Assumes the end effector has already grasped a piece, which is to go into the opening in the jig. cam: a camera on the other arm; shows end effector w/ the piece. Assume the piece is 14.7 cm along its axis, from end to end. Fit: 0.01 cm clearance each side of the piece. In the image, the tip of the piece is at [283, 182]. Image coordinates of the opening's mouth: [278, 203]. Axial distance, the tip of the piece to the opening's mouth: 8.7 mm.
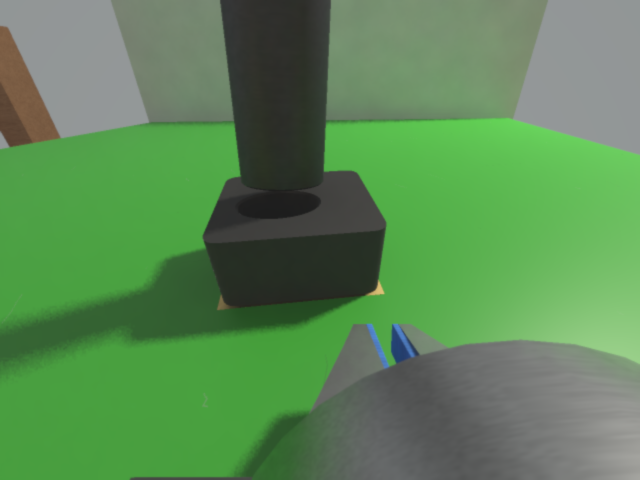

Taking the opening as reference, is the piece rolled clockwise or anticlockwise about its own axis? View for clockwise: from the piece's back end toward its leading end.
Anticlockwise

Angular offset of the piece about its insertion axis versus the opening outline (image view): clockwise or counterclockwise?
counterclockwise

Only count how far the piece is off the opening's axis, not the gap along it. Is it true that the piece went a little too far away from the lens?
Yes

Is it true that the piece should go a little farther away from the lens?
No

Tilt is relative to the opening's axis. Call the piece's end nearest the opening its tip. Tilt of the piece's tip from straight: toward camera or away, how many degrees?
Toward, 4°

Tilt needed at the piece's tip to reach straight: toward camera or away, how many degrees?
Away, 4°

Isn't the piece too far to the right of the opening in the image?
Yes

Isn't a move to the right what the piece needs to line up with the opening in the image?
No

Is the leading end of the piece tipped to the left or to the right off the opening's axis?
Left

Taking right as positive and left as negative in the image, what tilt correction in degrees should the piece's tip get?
4°

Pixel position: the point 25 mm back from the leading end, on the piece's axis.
[281, 127]

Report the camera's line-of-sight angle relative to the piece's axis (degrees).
71 deg

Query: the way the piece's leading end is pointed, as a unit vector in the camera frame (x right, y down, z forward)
[-0.03, 0.86, 0.51]

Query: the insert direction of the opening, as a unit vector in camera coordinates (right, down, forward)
[0.02, 0.81, 0.58]

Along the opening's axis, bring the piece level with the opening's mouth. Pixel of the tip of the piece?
[284, 198]

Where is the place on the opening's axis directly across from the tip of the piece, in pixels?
[276, 187]
